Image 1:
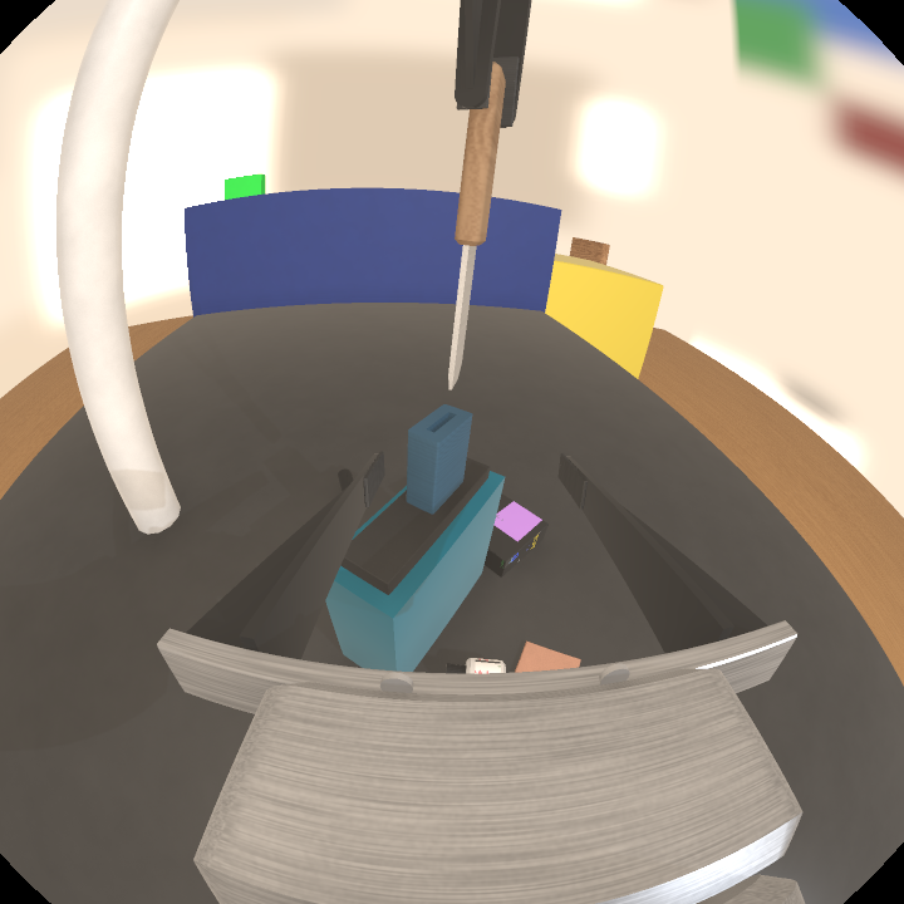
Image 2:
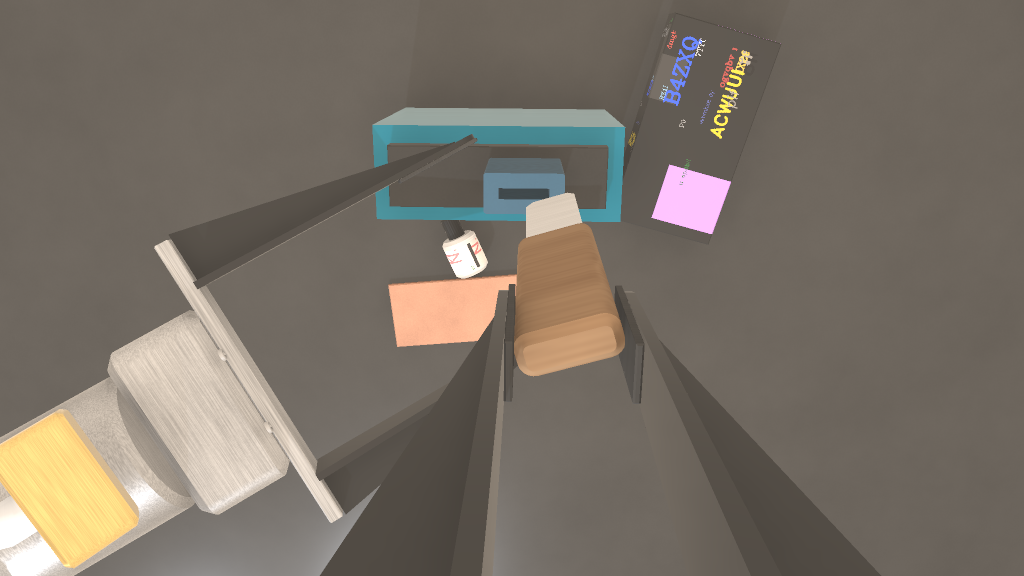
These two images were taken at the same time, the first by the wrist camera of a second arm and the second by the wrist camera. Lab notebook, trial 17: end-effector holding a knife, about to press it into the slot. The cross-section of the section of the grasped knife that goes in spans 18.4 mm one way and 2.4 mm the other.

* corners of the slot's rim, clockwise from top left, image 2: (498, 188), (549, 188), (549, 199), (498, 199)
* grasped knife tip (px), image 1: (453, 384)
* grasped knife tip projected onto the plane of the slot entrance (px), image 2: (549, 191)

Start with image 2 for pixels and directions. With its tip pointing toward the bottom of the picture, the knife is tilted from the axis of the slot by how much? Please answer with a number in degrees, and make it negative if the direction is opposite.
-1
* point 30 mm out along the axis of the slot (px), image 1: (447, 361)
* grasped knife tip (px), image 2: (550, 198)

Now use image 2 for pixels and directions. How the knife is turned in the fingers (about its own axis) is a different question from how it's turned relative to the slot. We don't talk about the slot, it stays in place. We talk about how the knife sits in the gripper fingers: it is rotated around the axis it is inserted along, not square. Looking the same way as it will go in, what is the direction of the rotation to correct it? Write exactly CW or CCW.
CW

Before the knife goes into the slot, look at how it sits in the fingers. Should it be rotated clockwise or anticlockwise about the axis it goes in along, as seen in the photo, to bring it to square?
It should be rotated clockwise.
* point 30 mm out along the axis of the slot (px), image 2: (523, 209)
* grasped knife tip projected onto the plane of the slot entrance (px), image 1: (450, 412)
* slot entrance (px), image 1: (441, 421)

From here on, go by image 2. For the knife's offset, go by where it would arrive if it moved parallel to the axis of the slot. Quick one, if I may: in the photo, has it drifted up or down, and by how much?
Up, 1 mm

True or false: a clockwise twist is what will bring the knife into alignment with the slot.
True

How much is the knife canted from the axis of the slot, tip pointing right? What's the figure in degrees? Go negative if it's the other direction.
0
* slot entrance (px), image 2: (523, 193)
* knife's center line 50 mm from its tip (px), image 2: (554, 232)

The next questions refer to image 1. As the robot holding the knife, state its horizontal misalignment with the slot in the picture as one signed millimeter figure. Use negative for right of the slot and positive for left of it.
-4 mm

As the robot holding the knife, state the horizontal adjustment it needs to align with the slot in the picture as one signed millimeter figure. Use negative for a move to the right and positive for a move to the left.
+4 mm

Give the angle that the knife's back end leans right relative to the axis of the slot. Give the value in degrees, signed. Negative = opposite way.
1

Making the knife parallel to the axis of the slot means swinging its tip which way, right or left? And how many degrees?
right, 1°
